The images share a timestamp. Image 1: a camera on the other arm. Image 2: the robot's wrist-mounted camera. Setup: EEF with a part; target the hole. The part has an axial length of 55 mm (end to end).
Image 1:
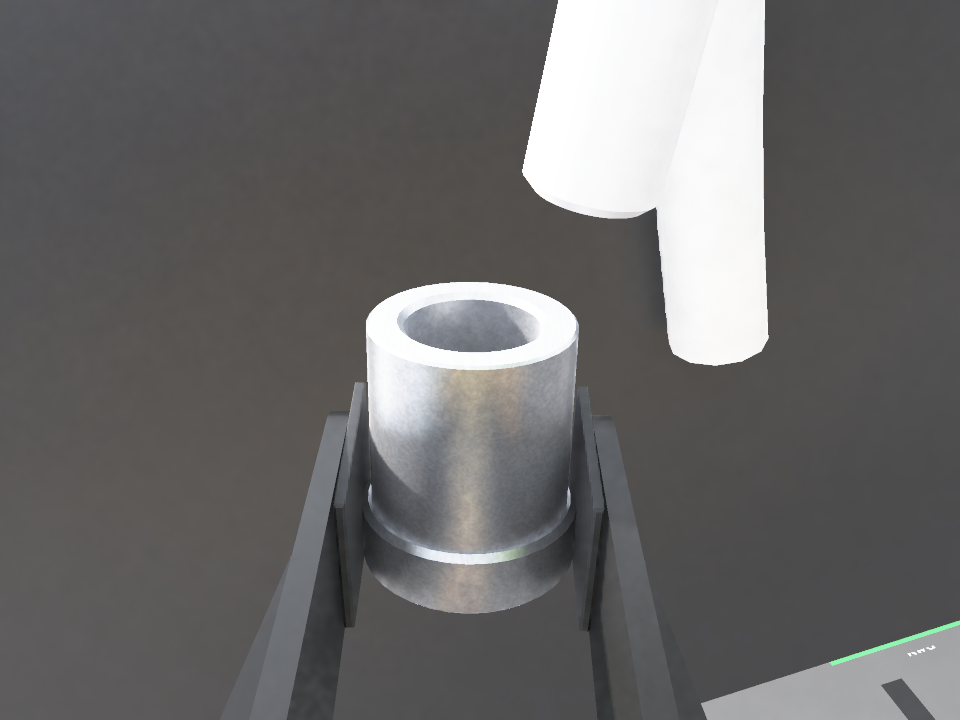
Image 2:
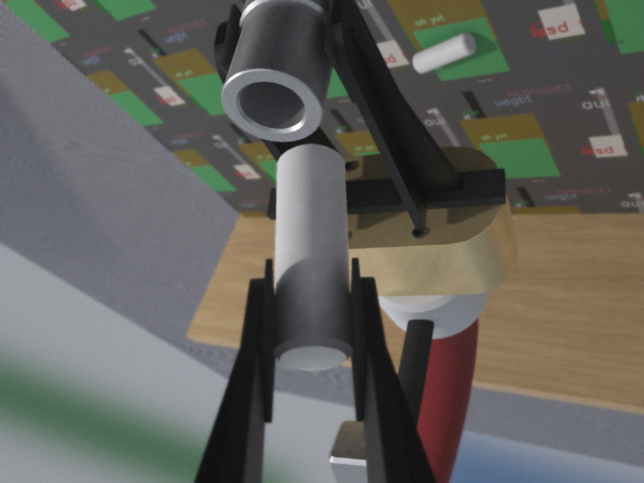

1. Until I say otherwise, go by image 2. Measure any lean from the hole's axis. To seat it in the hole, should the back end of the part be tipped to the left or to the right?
left

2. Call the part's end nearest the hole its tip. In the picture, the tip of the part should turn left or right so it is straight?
right

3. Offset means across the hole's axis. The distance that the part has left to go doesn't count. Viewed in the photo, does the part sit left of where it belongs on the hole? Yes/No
No

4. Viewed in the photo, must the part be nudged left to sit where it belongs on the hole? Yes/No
Yes

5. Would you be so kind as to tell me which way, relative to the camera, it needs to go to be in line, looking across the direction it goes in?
Away from the camera

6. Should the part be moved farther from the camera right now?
Yes
